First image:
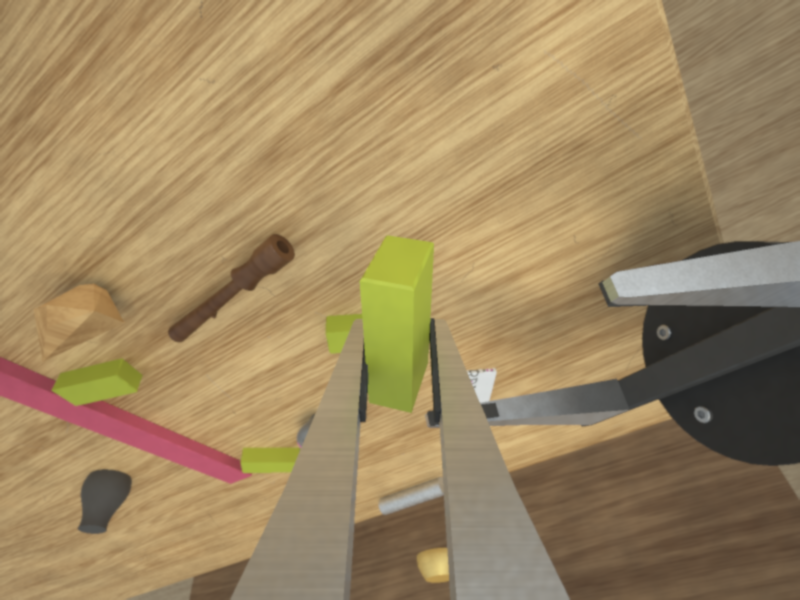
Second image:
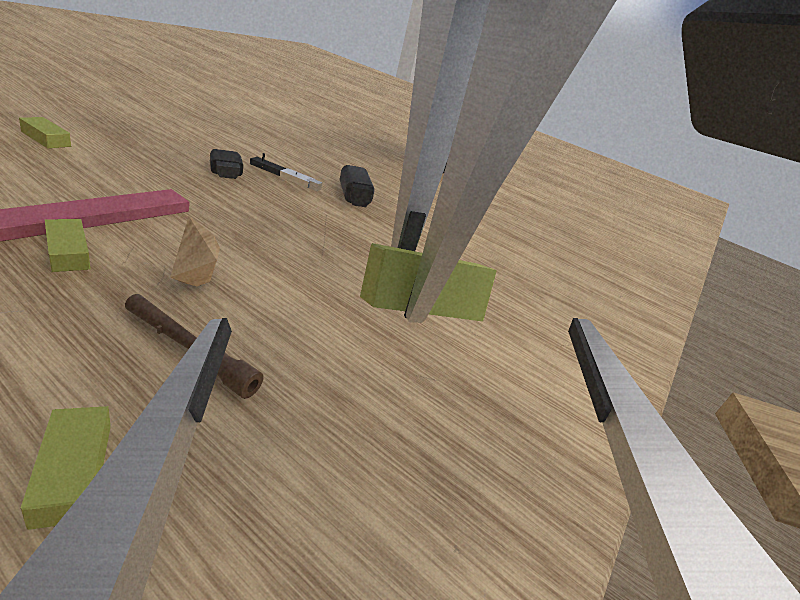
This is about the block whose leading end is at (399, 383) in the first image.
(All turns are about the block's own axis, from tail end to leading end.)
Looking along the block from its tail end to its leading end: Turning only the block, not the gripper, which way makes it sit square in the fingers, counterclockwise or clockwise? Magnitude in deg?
Counterclockwise, 16°

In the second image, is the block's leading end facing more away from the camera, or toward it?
Toward
